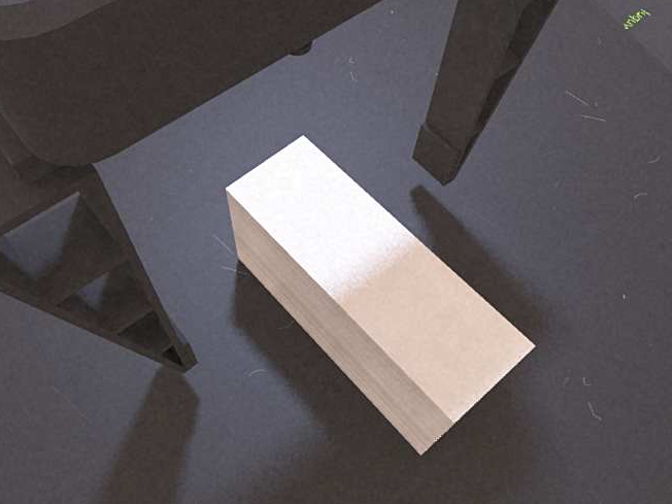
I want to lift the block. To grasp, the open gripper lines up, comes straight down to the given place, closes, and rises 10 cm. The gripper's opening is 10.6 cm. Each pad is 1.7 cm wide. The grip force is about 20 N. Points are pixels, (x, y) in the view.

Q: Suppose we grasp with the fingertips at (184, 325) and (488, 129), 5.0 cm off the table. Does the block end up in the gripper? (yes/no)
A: no
